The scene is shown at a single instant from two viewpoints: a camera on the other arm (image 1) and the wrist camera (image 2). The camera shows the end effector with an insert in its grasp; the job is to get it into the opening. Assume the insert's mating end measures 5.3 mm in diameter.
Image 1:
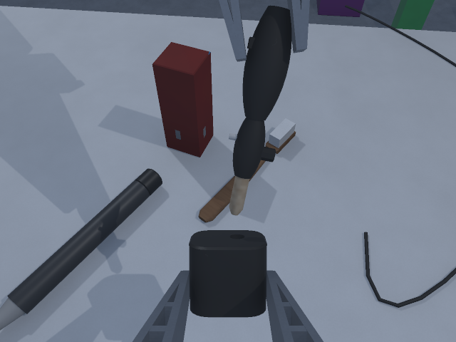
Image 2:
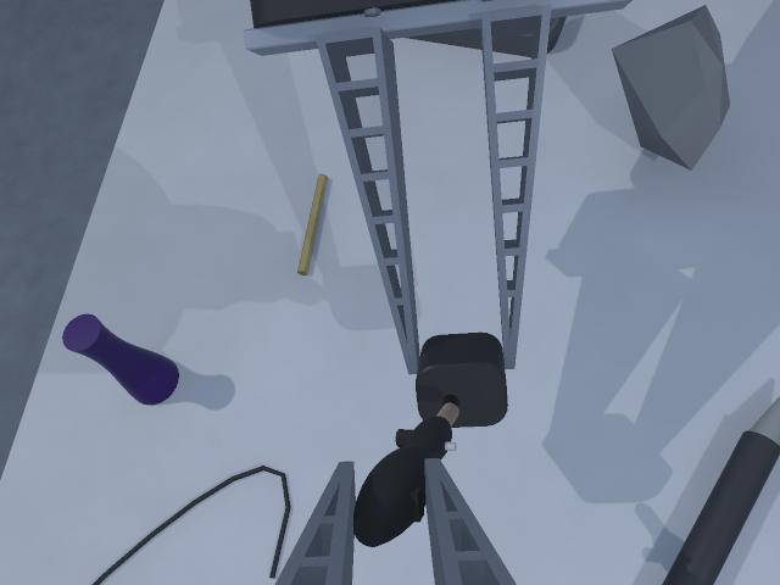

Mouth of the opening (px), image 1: [237, 236]
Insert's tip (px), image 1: [234, 213]
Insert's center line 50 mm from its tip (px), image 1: [263, 78]
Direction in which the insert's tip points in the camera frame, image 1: [-0.19, 0.94, 0.28]
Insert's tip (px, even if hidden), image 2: [452, 408]
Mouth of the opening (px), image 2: [450, 402]
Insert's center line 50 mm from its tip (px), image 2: [402, 481]
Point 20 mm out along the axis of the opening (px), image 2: [448, 435]
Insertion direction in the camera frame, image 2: [0.12, -0.32, 0.94]
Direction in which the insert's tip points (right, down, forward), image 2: [0.32, -0.17, 0.93]
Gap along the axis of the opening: 9.8 mm
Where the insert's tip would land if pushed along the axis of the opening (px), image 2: [453, 393]
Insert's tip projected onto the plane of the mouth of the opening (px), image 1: [234, 239]
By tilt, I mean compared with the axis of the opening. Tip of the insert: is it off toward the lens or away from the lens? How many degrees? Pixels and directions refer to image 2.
Away from the lens, 7°
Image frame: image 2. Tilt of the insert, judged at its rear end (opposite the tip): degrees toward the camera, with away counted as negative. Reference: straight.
7°
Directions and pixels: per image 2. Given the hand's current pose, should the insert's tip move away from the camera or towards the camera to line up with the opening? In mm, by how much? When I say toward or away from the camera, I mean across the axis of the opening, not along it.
Away, 3.3 mm
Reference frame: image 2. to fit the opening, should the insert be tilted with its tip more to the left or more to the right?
left
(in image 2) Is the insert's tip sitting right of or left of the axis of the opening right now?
Right
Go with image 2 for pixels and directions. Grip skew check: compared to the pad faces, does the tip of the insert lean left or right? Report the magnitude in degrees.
Right, 20°
